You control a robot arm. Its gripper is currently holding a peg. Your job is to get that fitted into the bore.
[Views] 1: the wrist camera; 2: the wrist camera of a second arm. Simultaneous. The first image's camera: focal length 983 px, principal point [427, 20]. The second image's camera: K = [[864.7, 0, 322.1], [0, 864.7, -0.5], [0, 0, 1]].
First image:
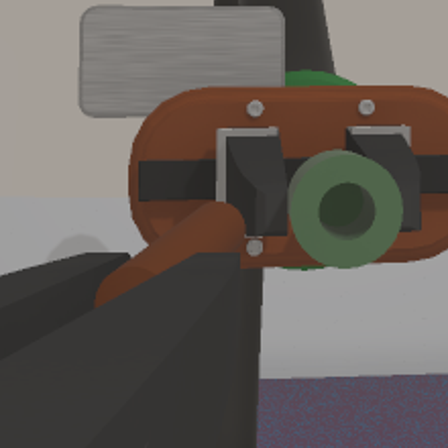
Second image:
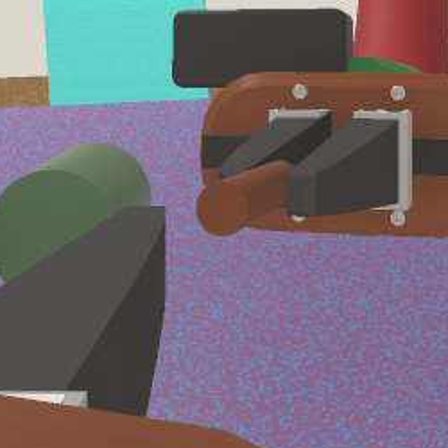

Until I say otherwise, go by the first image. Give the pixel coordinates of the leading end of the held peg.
[217, 229]
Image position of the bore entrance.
[347, 211]
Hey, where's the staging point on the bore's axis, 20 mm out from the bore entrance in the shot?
[358, 223]
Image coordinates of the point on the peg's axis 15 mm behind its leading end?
[194, 249]
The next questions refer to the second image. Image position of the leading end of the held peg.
[221, 209]
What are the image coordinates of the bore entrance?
[95, 197]
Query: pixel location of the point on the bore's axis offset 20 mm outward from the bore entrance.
[121, 175]
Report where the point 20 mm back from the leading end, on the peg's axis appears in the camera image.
[251, 195]
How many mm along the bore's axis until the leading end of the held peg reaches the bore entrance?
1.2 mm
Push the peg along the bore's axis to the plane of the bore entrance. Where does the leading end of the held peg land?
[220, 210]
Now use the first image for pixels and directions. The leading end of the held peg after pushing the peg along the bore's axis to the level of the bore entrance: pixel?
[217, 228]
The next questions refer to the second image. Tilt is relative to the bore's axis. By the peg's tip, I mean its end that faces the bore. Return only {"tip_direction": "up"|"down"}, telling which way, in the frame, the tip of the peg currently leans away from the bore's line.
{"tip_direction": "up"}
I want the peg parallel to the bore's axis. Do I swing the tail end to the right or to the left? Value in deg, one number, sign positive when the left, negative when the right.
11
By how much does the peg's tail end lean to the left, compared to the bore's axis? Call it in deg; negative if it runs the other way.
-11
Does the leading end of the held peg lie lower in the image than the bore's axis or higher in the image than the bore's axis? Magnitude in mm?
2.3 mm lower
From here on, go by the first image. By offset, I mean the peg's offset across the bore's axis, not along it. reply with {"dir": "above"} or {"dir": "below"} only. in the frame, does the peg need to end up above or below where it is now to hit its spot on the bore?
{"dir": "above"}
